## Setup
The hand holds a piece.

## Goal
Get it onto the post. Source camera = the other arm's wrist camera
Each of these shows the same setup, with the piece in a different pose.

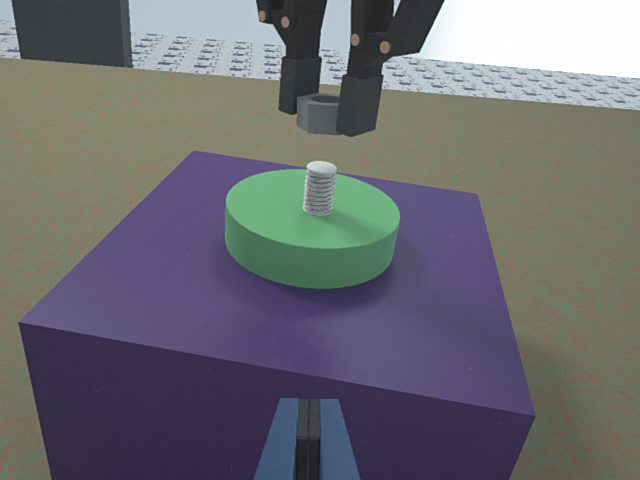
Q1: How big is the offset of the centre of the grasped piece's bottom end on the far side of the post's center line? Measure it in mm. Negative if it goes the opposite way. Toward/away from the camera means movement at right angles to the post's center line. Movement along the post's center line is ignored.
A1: -4.8

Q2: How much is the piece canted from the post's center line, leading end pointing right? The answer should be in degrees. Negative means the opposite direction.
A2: 4

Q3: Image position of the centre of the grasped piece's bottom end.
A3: (326, 127)

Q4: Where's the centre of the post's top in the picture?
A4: (322, 166)

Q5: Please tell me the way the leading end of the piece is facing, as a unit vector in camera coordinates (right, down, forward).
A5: [-0.04, 0.90, 0.44]

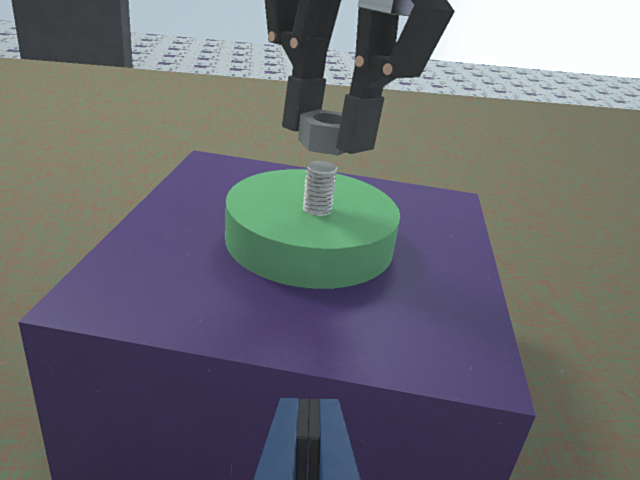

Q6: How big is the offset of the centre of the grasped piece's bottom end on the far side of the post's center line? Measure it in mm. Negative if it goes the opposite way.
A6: 1.2

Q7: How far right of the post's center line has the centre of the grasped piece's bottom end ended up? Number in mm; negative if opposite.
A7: 1.2

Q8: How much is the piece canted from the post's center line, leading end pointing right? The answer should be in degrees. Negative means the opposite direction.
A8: 0

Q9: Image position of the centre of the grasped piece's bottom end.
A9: (326, 144)

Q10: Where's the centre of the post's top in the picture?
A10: (322, 166)

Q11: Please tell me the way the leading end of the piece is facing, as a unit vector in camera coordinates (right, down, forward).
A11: [-0.10, 0.86, 0.49]

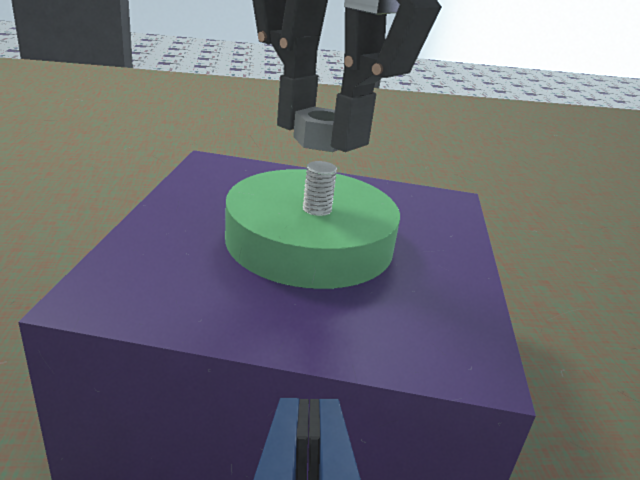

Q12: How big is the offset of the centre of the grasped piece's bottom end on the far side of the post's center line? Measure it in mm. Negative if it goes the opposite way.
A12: 4.1

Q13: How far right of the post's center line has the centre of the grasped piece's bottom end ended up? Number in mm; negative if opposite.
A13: -1.5

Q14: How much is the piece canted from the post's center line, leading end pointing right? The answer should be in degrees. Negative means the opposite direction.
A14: 0

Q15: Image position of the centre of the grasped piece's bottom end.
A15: (321, 141)

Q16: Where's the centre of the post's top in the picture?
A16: (322, 166)

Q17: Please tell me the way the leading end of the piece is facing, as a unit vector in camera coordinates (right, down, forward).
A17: [-0.10, 0.86, 0.49]

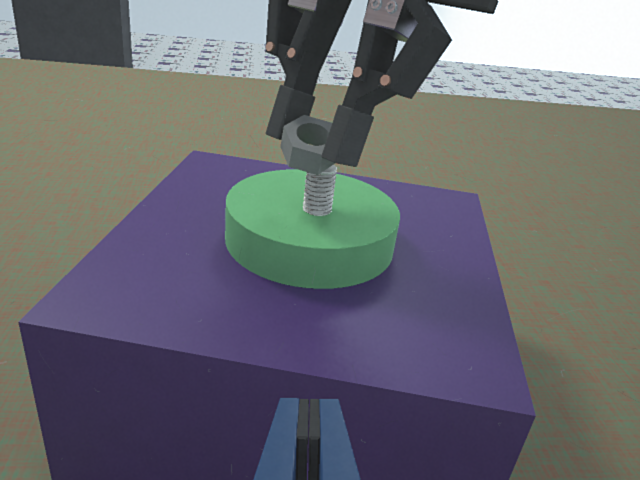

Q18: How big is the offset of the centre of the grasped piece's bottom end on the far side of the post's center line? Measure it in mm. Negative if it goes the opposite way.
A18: 0.2

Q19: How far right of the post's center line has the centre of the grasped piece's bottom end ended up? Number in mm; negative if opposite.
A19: -7.5

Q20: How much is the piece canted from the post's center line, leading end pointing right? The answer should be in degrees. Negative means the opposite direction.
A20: -6

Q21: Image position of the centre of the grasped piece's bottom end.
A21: (308, 155)

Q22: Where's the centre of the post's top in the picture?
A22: (322, 166)

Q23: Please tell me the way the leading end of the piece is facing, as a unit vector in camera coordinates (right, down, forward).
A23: [-0.19, 0.63, 0.76]

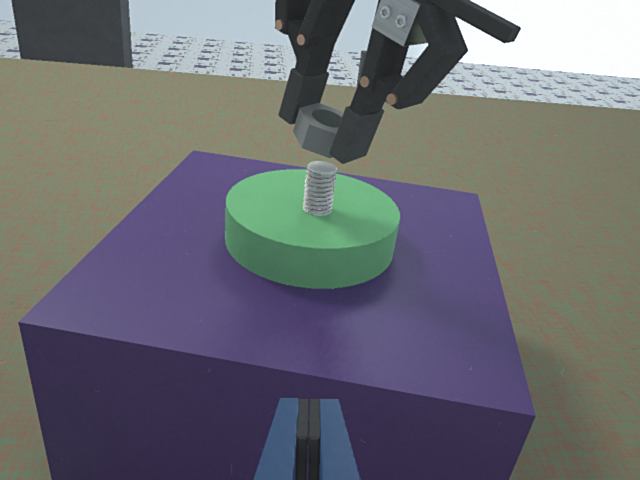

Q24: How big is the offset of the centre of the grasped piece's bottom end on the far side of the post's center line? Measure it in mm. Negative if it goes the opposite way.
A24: 2.5

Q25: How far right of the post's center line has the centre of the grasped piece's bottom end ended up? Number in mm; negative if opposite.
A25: -2.2

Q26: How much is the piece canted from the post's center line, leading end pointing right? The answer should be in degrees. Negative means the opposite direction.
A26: -11

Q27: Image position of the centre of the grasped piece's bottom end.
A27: (320, 141)

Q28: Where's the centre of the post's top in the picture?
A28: (322, 166)

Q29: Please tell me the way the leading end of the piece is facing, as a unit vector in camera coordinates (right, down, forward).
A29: [-0.29, 0.74, 0.61]

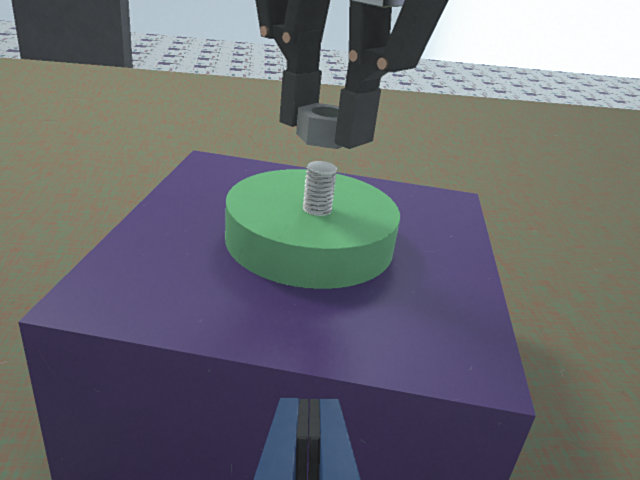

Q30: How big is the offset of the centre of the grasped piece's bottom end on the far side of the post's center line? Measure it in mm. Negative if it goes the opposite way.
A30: 0.0

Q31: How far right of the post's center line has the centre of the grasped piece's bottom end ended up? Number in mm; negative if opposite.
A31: 0.0

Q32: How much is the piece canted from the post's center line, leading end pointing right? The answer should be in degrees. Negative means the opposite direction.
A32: 0

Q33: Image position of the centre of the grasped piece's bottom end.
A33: (325, 138)

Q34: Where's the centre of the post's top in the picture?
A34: (322, 166)

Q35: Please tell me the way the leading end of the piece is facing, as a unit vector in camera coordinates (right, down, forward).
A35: [-0.10, 0.86, 0.49]

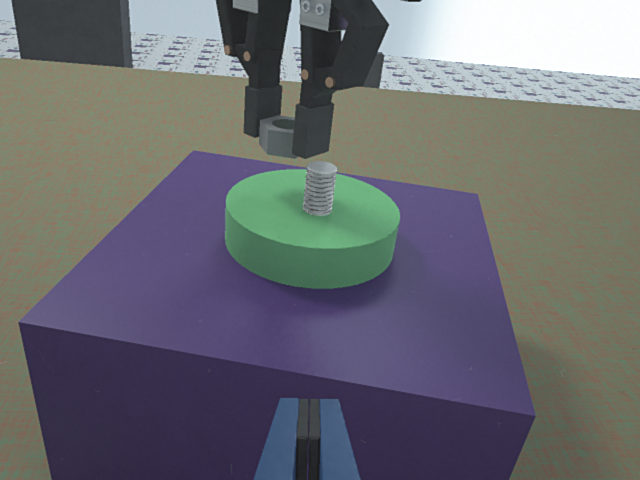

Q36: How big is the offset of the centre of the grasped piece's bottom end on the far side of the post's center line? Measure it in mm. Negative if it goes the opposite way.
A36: 18.2

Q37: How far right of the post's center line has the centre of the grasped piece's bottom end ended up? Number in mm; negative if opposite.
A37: -19.8

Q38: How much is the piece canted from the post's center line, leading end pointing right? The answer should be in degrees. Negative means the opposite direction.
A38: 0

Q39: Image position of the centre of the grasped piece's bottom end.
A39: (285, 148)

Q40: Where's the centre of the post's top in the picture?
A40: (322, 166)

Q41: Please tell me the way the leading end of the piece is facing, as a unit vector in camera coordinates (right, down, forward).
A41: [-0.10, 0.86, 0.49]

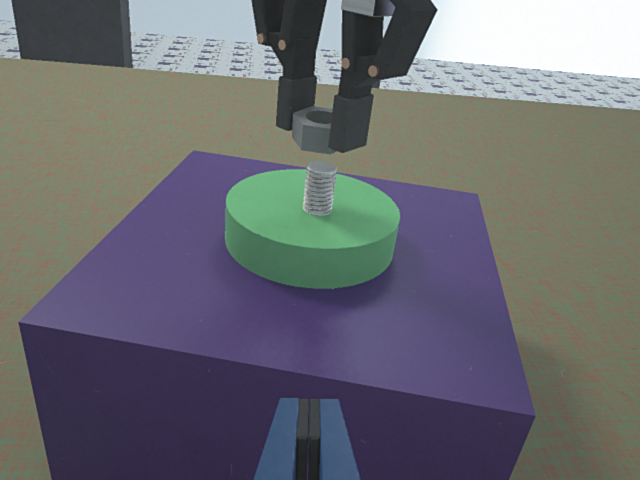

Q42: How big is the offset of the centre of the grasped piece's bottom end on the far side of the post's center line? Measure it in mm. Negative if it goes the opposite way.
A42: 7.3

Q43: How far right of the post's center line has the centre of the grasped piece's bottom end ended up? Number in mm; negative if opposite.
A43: -2.4

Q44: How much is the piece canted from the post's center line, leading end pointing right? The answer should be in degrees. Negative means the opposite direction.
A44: 1

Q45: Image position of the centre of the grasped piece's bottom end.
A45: (320, 142)

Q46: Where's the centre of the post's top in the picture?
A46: (322, 166)

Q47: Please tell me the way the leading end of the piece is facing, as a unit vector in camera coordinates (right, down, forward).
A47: [-0.08, 0.82, 0.57]
